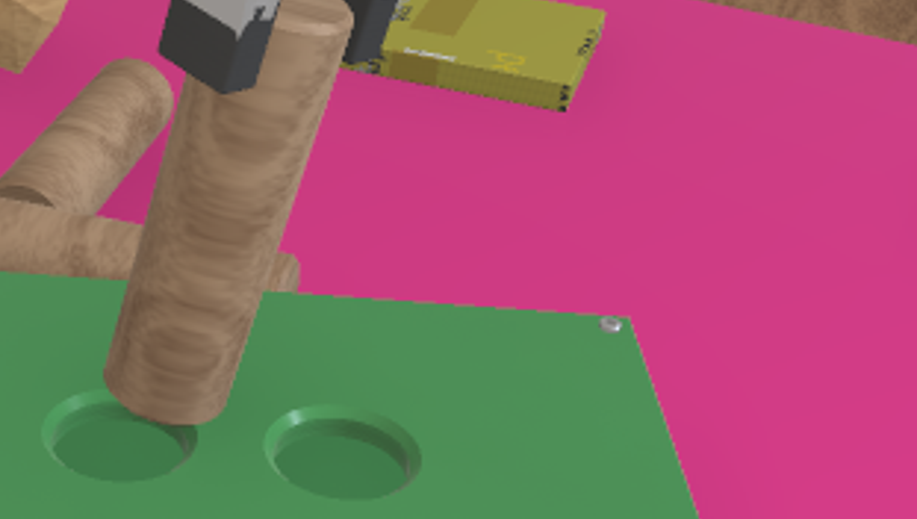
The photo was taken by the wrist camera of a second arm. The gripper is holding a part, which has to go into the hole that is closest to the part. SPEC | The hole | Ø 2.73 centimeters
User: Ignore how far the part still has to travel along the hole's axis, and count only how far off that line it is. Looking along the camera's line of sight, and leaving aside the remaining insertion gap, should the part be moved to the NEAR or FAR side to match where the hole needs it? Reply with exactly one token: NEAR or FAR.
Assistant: NEAR
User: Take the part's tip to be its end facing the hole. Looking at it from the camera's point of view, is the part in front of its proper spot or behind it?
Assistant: behind
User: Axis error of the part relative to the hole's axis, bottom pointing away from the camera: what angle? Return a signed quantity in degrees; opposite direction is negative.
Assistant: 1
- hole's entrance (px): [119, 433]
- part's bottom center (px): [163, 390]
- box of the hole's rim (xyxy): [51, 394, 187, 475]
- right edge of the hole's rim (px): [187, 437]
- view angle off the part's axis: 55°
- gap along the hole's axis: 2.4 mm
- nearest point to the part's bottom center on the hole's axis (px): [120, 423]
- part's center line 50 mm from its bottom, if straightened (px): [177, 173]
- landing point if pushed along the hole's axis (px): [162, 399]
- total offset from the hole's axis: 15.1 mm
